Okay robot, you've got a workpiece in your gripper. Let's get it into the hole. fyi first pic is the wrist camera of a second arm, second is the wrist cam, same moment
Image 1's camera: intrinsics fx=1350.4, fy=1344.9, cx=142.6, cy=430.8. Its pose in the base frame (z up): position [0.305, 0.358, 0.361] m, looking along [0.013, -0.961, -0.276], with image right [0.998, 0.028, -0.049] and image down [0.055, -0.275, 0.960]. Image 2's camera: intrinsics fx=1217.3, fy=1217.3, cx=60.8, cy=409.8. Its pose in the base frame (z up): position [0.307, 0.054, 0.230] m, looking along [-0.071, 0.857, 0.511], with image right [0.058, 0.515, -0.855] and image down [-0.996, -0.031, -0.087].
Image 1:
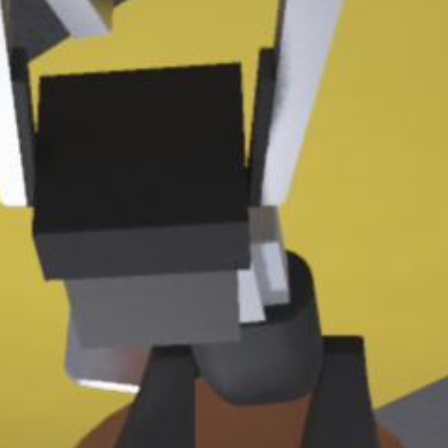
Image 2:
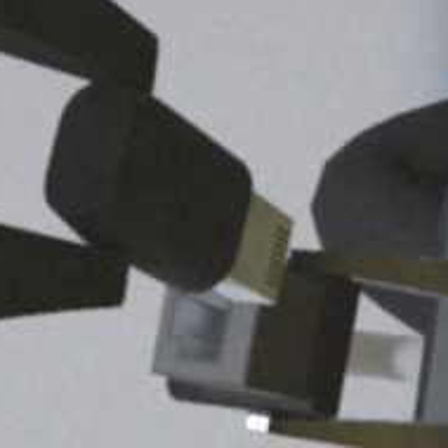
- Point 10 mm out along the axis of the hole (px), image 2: [163, 305]
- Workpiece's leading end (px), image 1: [228, 223]
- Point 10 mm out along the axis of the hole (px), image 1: [167, 329]
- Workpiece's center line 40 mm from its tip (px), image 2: [90, 150]
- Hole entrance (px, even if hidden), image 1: [160, 283]

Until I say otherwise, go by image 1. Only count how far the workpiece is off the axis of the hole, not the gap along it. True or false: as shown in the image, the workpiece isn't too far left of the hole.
True

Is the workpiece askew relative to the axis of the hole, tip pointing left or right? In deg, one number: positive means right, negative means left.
-6

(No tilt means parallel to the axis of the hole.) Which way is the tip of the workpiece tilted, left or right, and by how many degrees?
Left, 6 degrees
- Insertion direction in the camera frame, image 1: [-0.10, -0.47, -0.88]
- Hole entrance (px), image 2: [205, 318]
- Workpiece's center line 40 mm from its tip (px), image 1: [264, 371]

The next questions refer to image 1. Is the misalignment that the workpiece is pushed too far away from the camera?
Yes

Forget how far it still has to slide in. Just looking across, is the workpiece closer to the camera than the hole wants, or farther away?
farther away

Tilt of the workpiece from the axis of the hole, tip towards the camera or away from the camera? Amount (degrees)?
Towards, 3 deg

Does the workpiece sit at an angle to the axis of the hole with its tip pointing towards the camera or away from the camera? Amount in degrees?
Towards, 3 deg
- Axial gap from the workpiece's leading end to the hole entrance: 4.9 mm
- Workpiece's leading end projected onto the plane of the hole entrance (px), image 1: [226, 198]
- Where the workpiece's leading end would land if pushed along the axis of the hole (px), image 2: [283, 268]
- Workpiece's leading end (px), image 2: [264, 261]

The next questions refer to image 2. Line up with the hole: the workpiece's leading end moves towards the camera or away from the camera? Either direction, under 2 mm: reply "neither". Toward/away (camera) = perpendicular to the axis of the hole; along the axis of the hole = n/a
Away

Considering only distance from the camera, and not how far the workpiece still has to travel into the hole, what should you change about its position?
Move it farther from the camera
